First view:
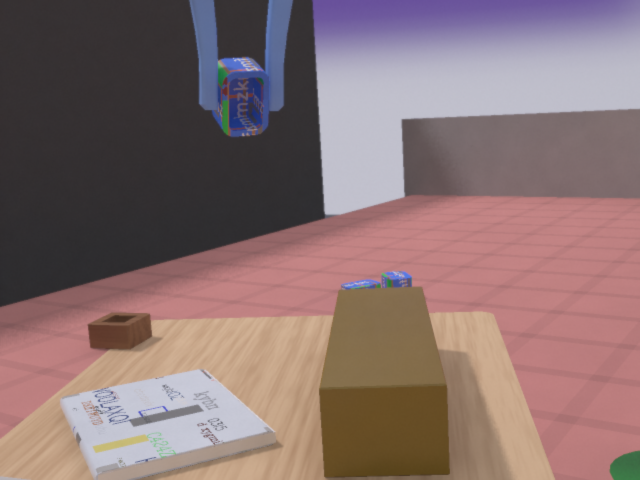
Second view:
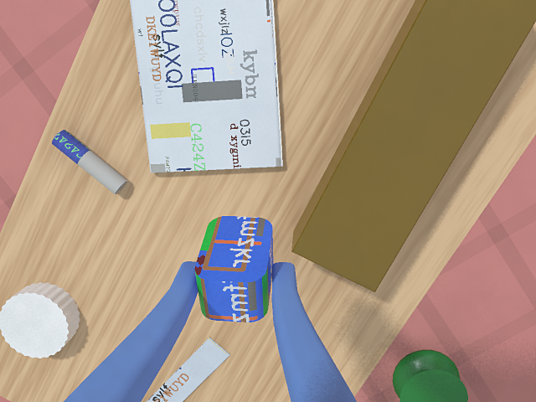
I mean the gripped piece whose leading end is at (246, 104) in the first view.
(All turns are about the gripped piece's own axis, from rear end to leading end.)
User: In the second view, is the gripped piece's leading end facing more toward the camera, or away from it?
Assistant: Away

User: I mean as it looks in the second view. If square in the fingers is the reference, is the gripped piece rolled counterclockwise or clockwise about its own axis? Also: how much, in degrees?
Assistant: Clockwise, 5°

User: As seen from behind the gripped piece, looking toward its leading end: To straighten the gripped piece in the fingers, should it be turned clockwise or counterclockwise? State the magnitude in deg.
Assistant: Counterclockwise, 5°

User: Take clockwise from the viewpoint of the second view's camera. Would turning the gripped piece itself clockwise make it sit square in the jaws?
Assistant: No

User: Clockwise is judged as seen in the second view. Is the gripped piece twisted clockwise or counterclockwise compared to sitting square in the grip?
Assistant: Clockwise
